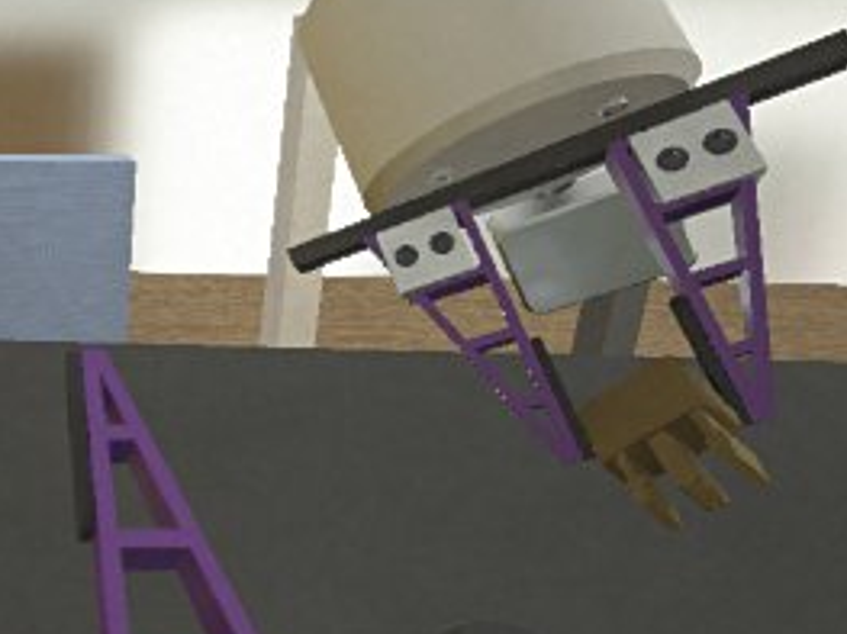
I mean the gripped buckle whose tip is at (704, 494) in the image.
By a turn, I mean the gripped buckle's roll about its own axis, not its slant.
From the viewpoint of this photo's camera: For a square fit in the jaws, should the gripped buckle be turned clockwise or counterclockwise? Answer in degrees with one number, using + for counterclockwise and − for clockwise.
-24

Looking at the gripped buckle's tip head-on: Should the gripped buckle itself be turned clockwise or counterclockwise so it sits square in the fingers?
Clockwise

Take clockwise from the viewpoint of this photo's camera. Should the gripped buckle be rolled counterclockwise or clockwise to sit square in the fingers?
Clockwise

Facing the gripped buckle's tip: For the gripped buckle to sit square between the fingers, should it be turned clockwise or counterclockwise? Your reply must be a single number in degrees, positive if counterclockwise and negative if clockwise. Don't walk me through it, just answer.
-24
